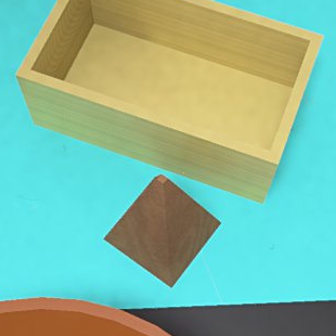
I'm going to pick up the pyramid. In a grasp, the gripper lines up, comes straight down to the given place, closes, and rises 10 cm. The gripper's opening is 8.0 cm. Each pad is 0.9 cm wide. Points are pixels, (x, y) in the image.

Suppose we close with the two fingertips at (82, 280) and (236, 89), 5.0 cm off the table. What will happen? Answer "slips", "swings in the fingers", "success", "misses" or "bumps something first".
misses
